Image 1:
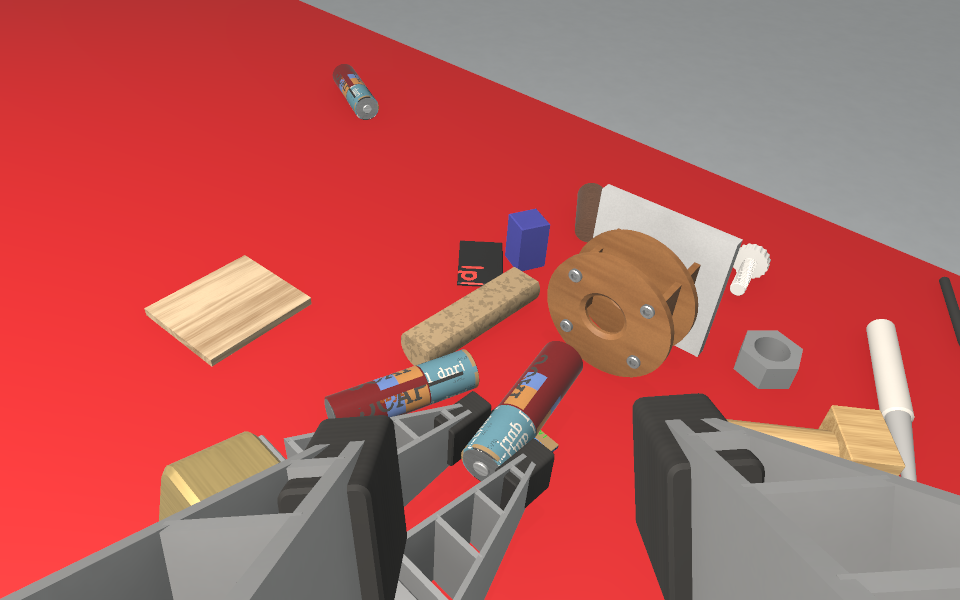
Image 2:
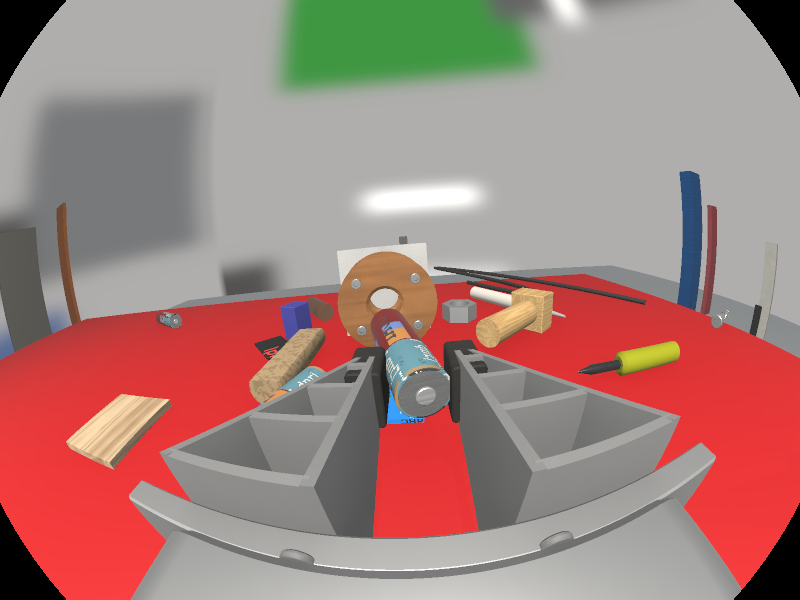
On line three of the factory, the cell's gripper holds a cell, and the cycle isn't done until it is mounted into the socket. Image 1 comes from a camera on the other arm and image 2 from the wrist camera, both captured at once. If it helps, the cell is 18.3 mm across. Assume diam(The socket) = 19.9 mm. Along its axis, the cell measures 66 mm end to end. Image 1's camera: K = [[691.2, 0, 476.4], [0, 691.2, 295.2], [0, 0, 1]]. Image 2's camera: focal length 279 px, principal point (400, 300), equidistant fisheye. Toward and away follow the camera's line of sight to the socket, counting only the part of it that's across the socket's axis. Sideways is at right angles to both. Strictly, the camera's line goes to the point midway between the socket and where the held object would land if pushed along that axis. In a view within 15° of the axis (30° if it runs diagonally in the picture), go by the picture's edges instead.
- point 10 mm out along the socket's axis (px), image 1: (590, 328)
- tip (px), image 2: (388, 325)
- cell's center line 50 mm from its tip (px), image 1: (503, 439)
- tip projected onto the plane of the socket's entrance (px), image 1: (601, 321)
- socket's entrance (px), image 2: (385, 305)

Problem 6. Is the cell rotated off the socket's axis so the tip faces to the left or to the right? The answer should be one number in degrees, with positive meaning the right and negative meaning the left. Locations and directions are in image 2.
-7

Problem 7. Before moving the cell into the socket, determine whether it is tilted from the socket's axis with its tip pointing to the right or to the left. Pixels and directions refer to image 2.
left
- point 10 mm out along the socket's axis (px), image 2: (386, 309)
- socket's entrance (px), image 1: (602, 316)
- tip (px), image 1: (563, 358)

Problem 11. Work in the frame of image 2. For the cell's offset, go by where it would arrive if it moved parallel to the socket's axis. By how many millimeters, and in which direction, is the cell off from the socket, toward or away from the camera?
3 mm away from the camera

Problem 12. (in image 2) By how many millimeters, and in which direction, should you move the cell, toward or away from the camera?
3 mm toward the camera
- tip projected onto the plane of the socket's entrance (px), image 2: (385, 309)
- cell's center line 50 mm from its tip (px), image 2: (412, 371)
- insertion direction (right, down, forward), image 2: [-0.08, -0.24, 0.97]
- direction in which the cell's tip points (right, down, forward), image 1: [0.53, -0.54, 0.66]

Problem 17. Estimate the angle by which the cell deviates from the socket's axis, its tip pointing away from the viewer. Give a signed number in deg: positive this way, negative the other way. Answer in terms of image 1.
2

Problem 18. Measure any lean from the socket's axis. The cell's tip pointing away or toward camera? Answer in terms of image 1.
away
